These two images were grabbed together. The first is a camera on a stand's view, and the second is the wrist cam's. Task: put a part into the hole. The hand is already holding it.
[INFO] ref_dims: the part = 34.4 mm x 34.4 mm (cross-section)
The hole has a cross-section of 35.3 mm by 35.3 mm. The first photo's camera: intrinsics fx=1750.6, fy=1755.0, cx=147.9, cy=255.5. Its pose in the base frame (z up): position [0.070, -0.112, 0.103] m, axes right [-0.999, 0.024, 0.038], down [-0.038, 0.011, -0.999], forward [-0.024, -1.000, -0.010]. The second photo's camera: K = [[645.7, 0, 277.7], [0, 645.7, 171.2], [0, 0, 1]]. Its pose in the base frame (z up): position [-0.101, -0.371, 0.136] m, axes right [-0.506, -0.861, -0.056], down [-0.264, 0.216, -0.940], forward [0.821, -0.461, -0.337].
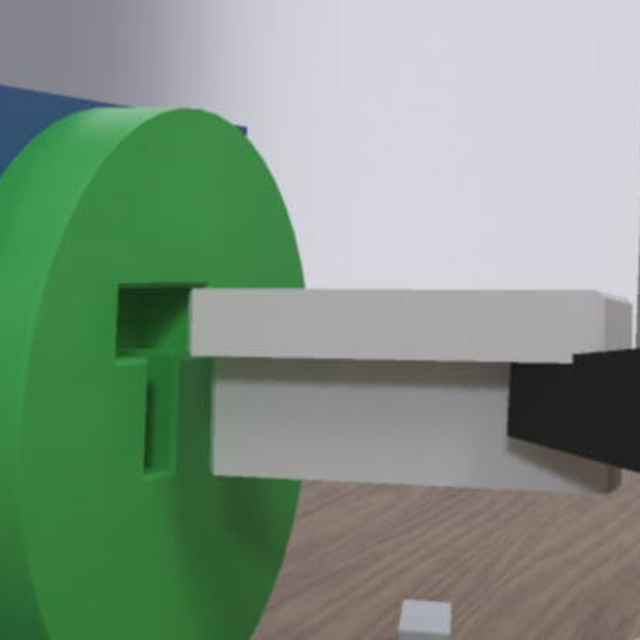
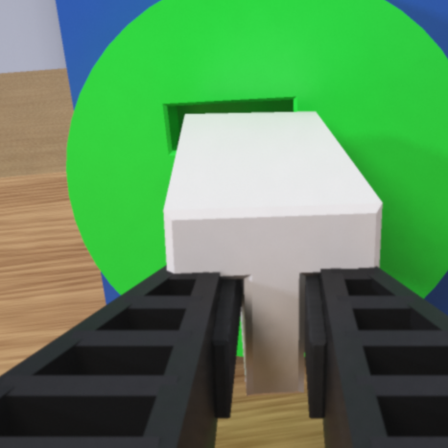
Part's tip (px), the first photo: [218, 382]
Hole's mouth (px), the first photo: [163, 380]
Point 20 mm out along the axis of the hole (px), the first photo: [257, 388]
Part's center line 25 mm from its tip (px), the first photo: [344, 386]
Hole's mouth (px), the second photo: [234, 163]
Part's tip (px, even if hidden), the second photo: [251, 174]
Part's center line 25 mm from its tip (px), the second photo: [257, 205]
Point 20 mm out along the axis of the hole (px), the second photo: [229, 189]
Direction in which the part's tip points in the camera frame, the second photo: [-0.09, -0.29, 0.95]
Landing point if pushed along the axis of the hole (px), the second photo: [252, 162]
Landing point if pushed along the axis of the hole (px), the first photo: [176, 379]
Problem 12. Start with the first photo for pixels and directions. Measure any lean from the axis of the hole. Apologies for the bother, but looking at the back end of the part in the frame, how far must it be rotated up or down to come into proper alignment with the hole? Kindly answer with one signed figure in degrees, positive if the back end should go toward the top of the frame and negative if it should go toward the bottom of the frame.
-3°
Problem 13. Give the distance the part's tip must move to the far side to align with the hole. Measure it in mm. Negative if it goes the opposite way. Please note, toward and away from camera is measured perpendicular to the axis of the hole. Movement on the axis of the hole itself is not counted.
-5.2
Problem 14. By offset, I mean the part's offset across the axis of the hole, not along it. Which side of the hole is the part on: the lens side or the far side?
the far side
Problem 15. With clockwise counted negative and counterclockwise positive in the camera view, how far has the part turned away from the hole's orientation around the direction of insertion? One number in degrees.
-3°
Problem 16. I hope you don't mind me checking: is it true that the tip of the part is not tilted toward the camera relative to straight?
No
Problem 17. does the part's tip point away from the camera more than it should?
no
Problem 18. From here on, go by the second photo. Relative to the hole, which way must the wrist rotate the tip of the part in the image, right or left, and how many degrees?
Right, 5 degrees
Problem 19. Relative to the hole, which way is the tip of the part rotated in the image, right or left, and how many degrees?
Left, 5 degrees
